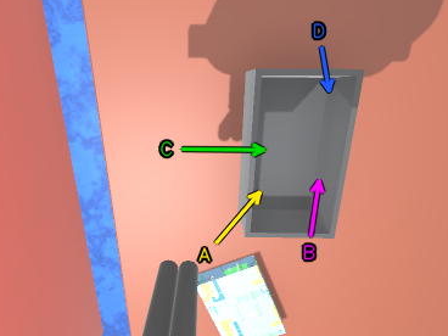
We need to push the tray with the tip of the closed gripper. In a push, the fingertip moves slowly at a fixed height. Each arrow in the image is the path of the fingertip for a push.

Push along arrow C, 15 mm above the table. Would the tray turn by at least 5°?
No.

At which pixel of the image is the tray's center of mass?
(287, 152)

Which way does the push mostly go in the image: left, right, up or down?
right

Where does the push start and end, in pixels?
From (182, 149) to (263, 149)
